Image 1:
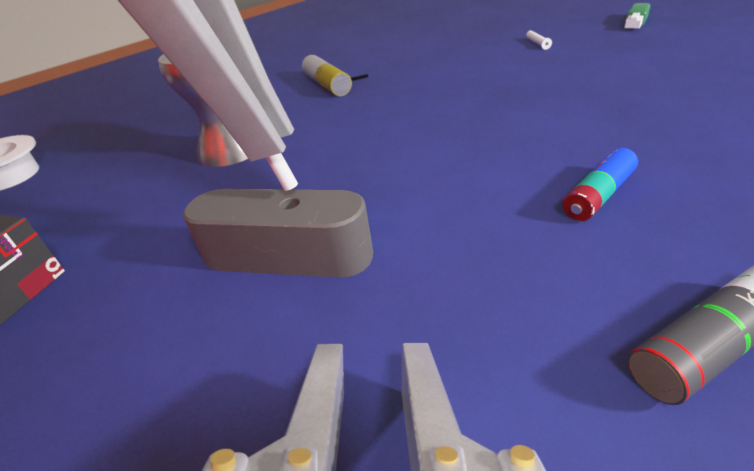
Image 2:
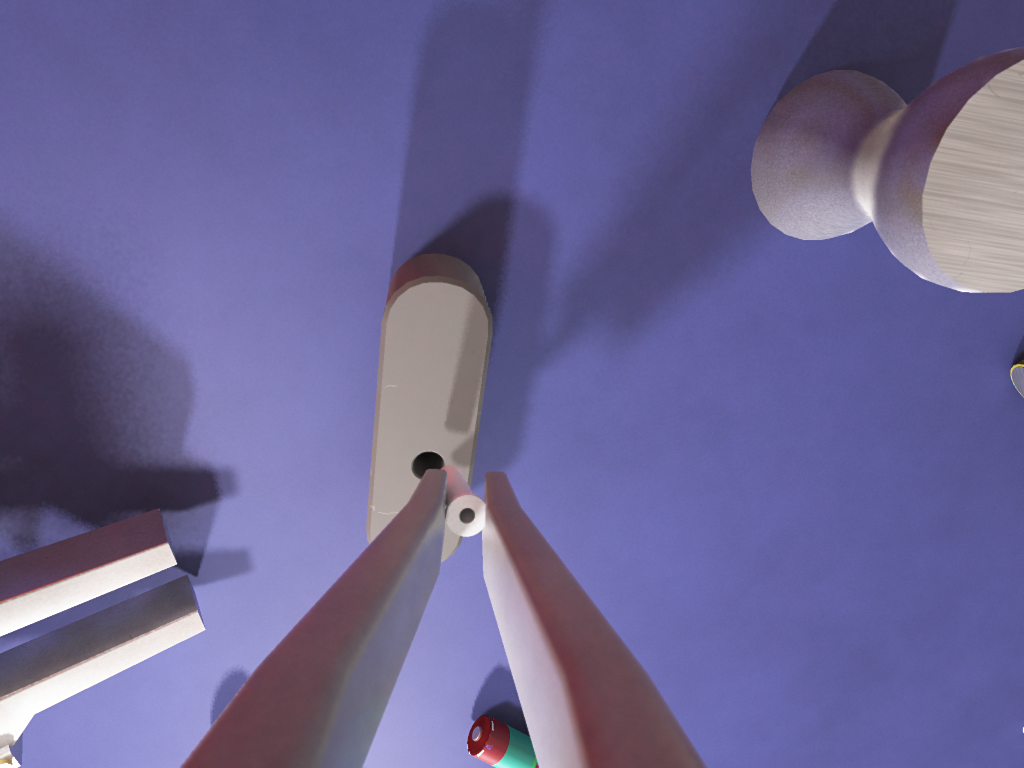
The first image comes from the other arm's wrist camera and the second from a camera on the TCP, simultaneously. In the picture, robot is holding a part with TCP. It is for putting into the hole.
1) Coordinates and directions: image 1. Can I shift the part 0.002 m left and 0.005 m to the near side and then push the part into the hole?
No. Swing the part's back end 13° right and 11° to the near side, pivoting on its leading end. Then make that move, and guide it straight in.
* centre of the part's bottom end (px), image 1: [290, 186]
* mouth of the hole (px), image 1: [289, 203]
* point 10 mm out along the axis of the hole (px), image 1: [284, 183]
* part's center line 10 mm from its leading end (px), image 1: [279, 166]
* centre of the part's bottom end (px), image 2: [449, 477]
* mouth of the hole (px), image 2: [428, 466]
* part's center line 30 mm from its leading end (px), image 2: [465, 512]
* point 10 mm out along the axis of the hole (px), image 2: [428, 486]
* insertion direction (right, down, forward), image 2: [-0.12, -0.37, 0.92]
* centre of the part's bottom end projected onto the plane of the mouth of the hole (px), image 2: [448, 467]
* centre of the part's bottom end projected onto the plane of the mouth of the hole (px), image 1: [293, 196]
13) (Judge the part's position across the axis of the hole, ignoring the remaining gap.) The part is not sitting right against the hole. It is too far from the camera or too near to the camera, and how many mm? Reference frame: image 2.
Too far from the camera, by 1 mm.
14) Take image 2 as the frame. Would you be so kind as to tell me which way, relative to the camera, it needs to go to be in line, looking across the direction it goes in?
Toward the camera
